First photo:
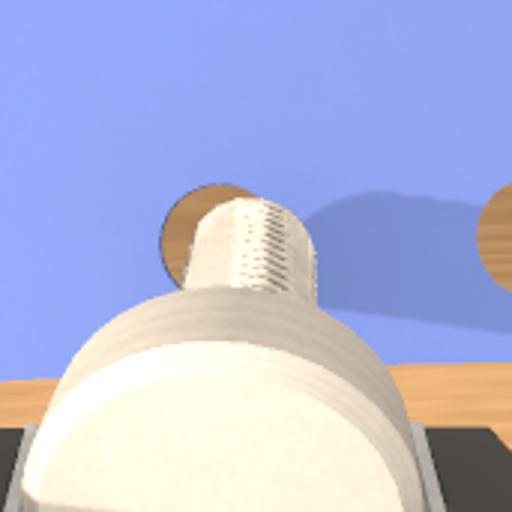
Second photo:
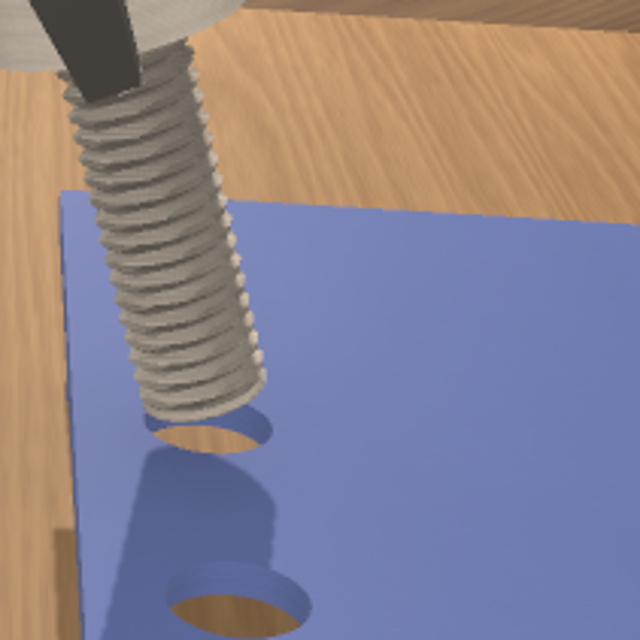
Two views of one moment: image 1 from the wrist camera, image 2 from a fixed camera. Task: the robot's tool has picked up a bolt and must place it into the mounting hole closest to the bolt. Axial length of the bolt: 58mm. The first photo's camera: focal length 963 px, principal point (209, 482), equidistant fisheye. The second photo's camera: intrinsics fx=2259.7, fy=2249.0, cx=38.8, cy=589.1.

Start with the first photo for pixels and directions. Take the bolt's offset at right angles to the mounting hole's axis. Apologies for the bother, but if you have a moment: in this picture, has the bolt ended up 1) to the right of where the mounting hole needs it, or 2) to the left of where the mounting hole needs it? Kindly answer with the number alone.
1

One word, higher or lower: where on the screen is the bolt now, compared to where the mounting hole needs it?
lower

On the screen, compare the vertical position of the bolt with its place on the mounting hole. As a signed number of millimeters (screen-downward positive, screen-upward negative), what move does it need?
-1.1 mm

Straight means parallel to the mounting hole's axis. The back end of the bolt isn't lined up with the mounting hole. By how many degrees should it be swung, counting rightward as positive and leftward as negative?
+2°

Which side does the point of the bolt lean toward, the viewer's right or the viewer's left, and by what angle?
The viewer's right, 2°

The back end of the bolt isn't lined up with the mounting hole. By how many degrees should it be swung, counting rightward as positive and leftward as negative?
+2°

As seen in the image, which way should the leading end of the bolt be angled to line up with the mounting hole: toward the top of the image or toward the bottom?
bottom

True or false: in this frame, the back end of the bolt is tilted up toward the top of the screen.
False

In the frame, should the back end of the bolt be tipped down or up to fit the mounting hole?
up
